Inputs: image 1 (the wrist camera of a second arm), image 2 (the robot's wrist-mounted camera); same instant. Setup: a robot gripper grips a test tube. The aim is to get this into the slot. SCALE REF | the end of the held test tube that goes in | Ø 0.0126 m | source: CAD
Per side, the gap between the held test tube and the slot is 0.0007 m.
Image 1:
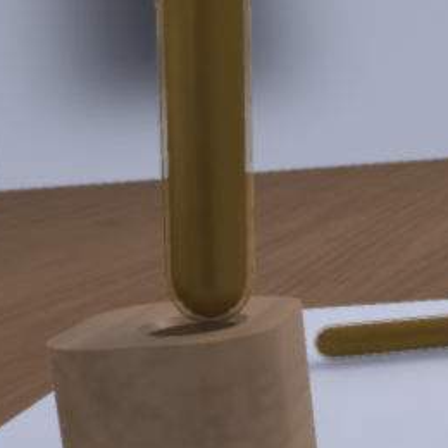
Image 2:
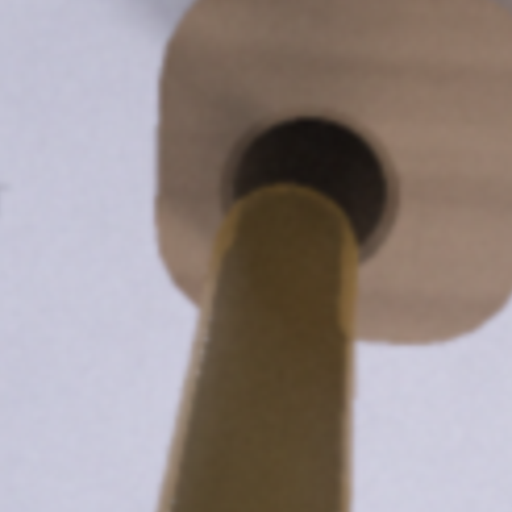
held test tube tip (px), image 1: (210, 321)
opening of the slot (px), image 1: (192, 323)
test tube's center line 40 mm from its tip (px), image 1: (204, 32)
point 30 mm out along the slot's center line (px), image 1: (166, 112)
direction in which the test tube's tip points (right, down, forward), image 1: [-0.01, 0.98, 0.18]
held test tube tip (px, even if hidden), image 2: (288, 229)
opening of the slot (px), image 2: (309, 194)
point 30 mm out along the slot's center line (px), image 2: (283, 316)
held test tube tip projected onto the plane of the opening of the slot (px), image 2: (288, 227)
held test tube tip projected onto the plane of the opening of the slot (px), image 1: (211, 324)

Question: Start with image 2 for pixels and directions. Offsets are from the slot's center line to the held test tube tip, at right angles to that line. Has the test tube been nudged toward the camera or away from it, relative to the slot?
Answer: Away from it

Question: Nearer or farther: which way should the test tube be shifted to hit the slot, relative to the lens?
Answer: Nearer

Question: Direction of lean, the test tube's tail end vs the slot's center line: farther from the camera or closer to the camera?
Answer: farther

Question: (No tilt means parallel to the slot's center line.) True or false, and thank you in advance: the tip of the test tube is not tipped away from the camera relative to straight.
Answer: True

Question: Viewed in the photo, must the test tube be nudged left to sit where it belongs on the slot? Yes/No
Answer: No

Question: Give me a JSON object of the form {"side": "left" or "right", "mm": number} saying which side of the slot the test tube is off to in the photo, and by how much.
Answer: {"side": "left", "mm": 1.1}

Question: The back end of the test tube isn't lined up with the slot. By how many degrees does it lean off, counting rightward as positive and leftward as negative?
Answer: +3°

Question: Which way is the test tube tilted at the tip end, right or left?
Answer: Left

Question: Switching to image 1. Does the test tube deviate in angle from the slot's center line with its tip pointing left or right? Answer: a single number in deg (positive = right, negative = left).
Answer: -6

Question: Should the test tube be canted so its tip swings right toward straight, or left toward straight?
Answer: Right
